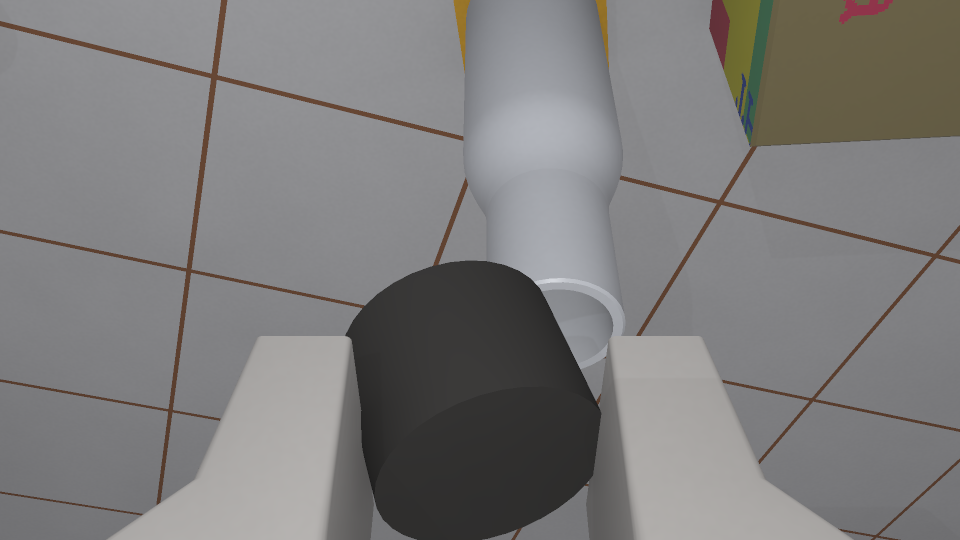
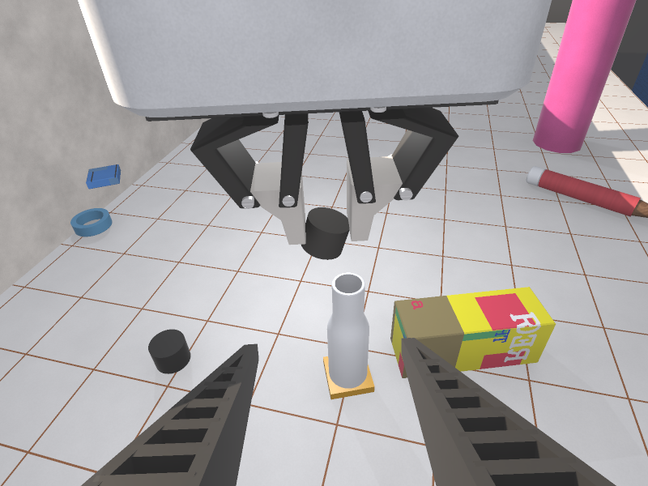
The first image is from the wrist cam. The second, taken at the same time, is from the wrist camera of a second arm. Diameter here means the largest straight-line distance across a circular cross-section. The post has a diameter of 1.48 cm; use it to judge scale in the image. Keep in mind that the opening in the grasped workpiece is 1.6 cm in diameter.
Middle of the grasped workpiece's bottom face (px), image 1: (446, 340)
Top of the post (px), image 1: (556, 329)
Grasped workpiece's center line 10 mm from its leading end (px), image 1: (478, 426)
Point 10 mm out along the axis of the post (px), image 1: (562, 403)
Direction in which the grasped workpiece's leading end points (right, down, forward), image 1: [-0.28, -0.65, 0.71]
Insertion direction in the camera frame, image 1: [0.00, -0.69, 0.73]
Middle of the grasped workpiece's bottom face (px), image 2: (321, 246)
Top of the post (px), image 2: (348, 283)
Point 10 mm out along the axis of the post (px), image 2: (348, 266)
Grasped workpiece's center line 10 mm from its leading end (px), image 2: (326, 228)
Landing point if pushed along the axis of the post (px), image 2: (322, 266)
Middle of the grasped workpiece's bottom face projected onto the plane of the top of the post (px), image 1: (449, 246)
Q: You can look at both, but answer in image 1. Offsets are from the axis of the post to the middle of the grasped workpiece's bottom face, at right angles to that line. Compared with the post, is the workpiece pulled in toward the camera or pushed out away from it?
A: Pulled in
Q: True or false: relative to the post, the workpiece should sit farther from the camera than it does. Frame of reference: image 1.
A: True
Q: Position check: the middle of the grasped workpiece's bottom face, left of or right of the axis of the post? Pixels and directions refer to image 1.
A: Left
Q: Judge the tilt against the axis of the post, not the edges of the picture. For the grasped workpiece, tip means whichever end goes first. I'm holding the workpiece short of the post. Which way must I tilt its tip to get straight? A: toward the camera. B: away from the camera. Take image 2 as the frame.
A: B
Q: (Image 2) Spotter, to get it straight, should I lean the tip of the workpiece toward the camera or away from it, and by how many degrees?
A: Away from the camera, 2°
